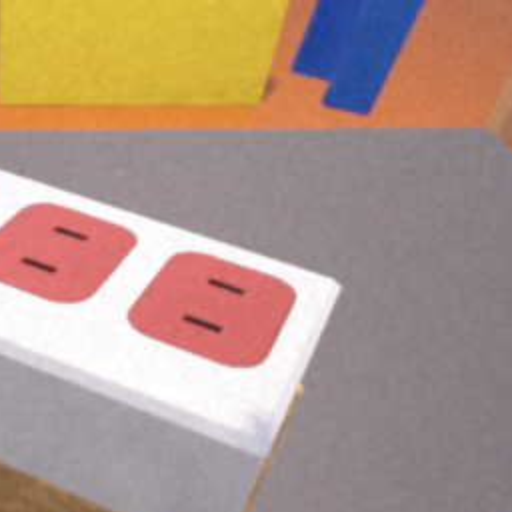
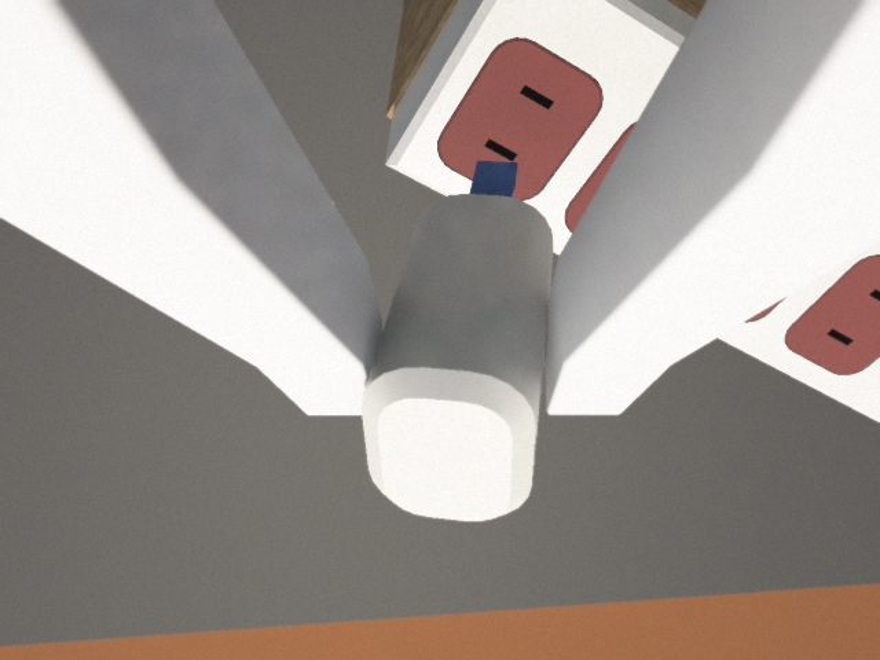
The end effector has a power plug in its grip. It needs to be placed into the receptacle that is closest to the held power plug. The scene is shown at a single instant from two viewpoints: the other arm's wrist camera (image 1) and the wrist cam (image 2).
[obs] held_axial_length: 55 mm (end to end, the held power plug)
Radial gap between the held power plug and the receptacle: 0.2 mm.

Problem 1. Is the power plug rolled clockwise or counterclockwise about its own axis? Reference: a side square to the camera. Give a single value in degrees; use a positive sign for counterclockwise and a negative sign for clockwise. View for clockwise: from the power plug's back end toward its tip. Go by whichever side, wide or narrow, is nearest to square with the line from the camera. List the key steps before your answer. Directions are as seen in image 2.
Across its tip, its midline runs from (477, 198) to (516, 200)
Square to the camera, that would run from (477, 196) to (516, 203)
So it's rolled about 9° counterclockwise
Answer: 9

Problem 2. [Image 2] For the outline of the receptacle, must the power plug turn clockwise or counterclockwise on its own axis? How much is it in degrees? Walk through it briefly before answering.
Across its tip, its midline runs from (477, 198) to (516, 200)
Matched to the receptacle, that would run from (480, 189) to (513, 209)
So it's rolled about 31° counterclockwise
Answer: Clockwise, 31°

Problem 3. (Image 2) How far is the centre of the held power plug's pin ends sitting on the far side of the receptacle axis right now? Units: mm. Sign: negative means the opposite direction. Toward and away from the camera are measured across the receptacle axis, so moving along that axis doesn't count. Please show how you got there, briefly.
Image 2: tip at (497, 199), receptacle at (518, 124)
Image 1: tip at (326, 93), receptacle at (214, 304)
Let g be the gap along the axis, d the offset away from image 2's camera, and s the offset to the right in image 2
s ≈ -5.0 mm
In image 2 it looks 11.1 mm out along the axis: 0.42 g + 0.91 d + 0.03 s = 11.1
In image 1 it looks 29.5 mm out along the axis: 0.84 g + 0.48 d - 0.26 s = 29.5
Solving: g = 36.0 mm, d = -4.3 mm
Answer: -4.3

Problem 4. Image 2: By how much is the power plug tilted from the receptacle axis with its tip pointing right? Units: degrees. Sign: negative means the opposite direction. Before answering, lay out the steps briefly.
Tip at (497, 199)
50 mm back along its center line: (452, 429)
If it were straight, that would be at (512, 414)
The difference has a component of 62.4 px left
At about 8.66 px/mm, that's 62.4 / 8.66 = 7.2 mm
Its back end leans asin(7.2 / 50) = 8° that way, so its tip points right
Answer: 8

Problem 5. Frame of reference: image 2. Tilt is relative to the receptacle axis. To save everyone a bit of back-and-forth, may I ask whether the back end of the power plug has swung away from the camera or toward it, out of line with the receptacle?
Away
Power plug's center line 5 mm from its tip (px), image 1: (345, 51)
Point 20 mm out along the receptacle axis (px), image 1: (246, 193)
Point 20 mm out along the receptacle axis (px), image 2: (524, 172)
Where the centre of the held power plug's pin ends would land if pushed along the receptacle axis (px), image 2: (490, 107)
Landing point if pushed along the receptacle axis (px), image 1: (250, 317)
